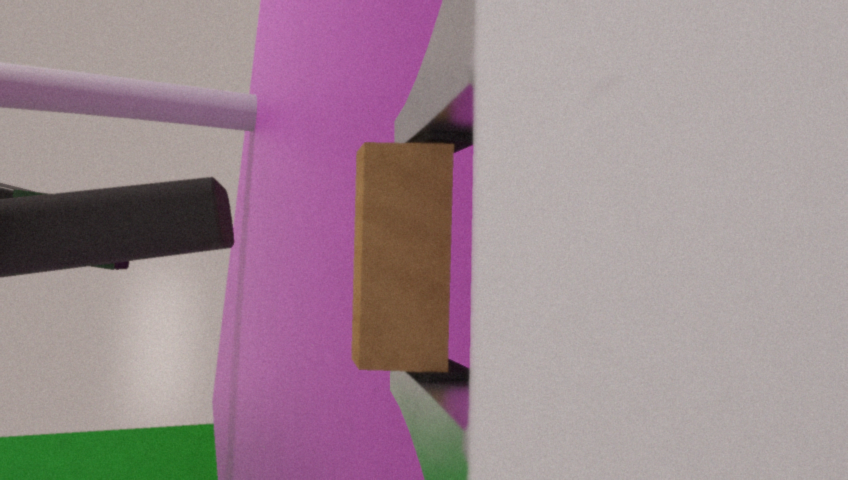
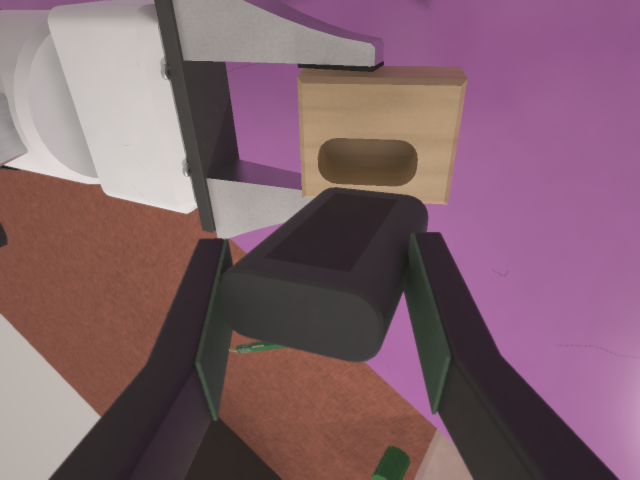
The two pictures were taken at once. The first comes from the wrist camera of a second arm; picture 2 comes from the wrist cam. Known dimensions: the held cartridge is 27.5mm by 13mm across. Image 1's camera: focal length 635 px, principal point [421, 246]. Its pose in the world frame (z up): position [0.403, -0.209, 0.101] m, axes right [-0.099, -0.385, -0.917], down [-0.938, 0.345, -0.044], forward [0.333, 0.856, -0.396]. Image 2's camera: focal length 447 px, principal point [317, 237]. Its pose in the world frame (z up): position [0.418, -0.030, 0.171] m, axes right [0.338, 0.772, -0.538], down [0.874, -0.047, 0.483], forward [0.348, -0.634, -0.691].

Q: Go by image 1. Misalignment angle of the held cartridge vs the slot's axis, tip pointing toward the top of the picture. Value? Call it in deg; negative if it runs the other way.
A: 9
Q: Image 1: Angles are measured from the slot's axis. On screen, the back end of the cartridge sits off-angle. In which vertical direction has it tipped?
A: Down
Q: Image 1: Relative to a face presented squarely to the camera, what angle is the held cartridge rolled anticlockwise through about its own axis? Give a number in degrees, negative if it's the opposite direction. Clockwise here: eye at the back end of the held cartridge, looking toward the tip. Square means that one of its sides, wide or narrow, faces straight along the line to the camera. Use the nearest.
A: 5
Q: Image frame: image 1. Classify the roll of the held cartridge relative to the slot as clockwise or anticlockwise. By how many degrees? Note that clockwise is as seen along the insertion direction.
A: Anticlockwise, 1°
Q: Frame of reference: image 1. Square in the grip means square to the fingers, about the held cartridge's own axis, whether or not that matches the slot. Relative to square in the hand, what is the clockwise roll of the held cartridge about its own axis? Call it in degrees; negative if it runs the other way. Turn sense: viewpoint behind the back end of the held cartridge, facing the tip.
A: 2
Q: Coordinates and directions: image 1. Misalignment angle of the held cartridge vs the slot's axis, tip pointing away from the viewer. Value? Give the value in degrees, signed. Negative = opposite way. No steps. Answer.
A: 13
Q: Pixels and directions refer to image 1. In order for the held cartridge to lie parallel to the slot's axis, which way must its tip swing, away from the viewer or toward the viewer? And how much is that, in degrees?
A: Toward, 13°
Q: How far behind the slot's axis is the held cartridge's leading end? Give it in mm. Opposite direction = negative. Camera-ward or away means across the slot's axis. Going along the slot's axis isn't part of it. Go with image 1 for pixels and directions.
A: 2.2
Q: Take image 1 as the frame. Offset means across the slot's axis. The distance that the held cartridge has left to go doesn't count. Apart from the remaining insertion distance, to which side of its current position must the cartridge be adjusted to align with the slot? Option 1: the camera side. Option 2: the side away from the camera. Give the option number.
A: 1
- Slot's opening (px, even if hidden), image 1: [366, 225]
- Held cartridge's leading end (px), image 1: [225, 214]
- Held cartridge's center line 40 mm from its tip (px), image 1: [4, 240]
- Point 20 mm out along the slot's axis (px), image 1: [264, 223]
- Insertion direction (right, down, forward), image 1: [1.00, 0.03, -0.02]
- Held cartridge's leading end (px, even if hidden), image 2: [370, 216]
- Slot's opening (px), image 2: [366, 162]
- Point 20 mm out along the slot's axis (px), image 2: [363, 193]
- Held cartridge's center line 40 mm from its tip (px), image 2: [308, 296]
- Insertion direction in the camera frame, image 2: [0.14, -0.54, 0.83]
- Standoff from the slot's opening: 28.5 mm
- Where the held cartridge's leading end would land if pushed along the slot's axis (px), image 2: [374, 168]
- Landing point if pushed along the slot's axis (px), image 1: [368, 217]
